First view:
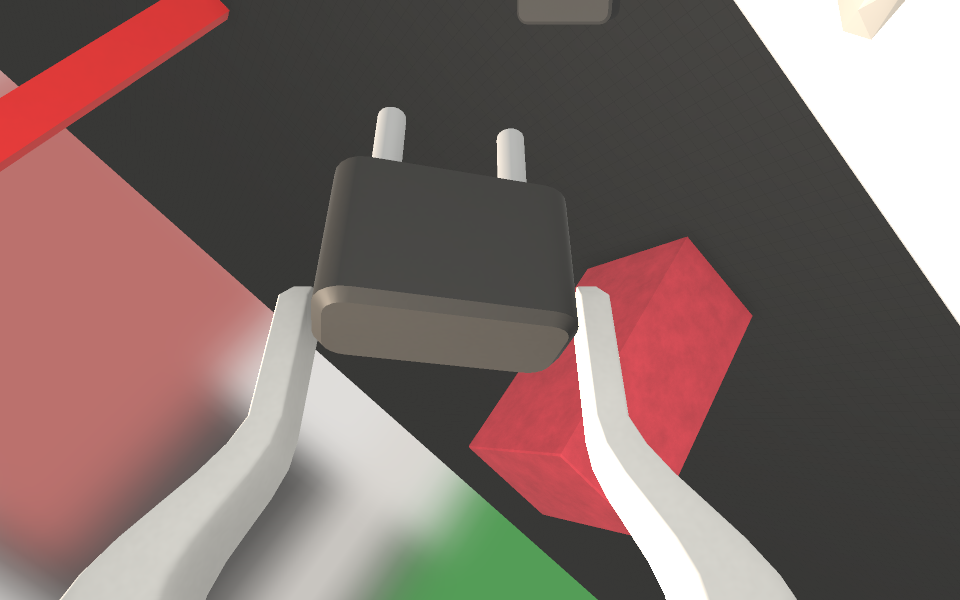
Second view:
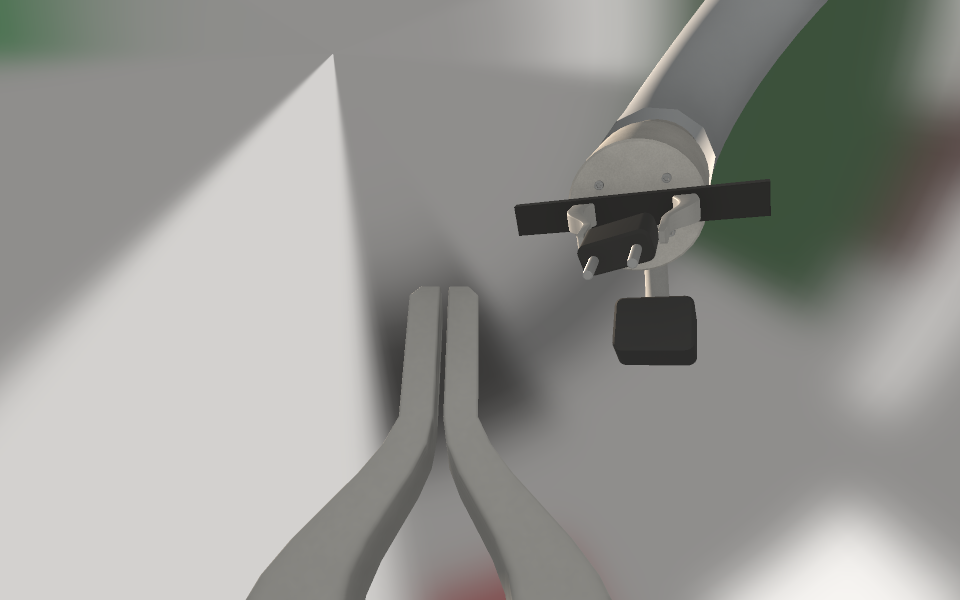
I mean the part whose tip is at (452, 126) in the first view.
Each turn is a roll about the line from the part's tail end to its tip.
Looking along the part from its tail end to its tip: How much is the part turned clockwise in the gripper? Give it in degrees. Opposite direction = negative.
+13
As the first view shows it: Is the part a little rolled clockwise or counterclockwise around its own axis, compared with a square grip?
Clockwise
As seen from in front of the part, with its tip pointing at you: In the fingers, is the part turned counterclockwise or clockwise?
Counterclockwise
